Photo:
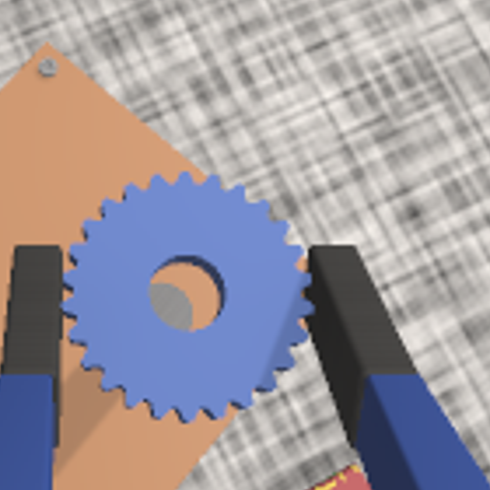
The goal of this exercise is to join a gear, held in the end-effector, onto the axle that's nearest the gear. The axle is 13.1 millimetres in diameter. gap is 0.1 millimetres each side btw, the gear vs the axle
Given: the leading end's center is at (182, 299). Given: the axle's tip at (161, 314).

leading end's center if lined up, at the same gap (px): (177, 299)
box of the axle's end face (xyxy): [129, 282, 193, 346]
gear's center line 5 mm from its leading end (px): (185, 295)
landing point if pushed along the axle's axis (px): (165, 313)
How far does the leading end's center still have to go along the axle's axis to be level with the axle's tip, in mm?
Hard to tell when looking along the axis: about 11 to 33 mm. A side view would settle it.
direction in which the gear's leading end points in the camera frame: [0.00, 0.24, 0.97]
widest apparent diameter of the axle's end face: 64 px
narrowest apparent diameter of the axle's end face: 62 px
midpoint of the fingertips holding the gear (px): (183, 278)
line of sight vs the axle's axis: 10°
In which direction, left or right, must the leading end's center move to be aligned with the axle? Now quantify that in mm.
left, 1 mm
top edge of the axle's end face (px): (161, 282)
